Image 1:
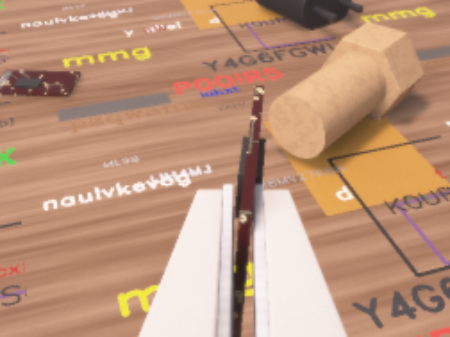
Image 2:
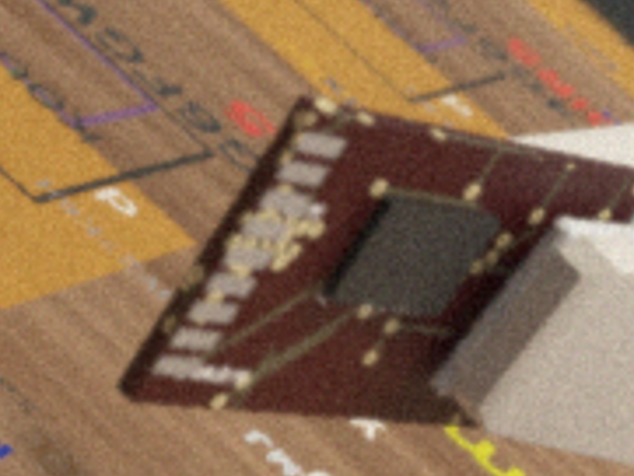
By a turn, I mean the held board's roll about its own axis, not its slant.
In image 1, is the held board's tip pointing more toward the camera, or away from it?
away

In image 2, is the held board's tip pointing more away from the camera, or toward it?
toward

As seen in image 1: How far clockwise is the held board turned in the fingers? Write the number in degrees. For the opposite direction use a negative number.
4
